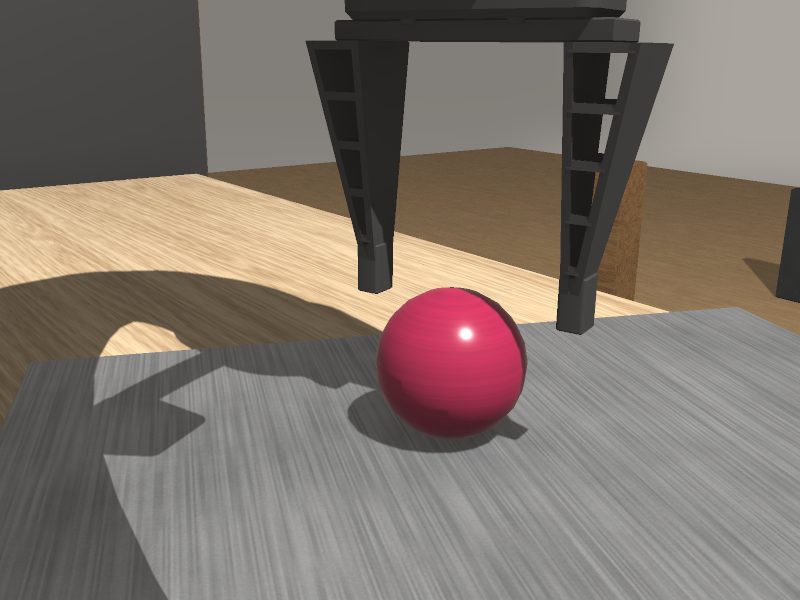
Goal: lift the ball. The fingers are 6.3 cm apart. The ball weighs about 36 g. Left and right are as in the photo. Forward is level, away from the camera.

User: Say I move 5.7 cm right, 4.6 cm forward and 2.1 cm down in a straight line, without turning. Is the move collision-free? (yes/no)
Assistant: yes
